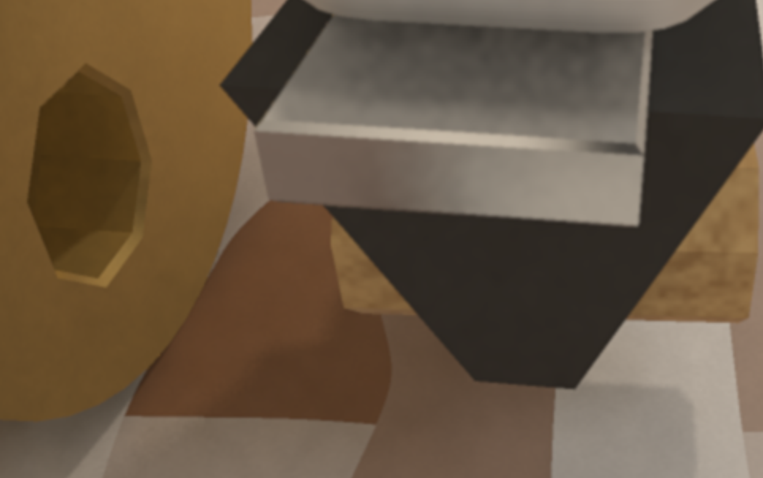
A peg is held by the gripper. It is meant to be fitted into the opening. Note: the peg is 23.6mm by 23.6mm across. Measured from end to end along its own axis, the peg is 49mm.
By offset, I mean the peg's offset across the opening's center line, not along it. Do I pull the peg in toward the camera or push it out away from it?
Pull it in toward the camera, 4.7 mm.

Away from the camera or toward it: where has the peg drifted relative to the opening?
Away from it

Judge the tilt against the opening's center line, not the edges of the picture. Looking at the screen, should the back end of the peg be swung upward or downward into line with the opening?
downward

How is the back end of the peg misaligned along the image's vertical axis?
Tilted up

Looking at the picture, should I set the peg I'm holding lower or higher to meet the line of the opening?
higher
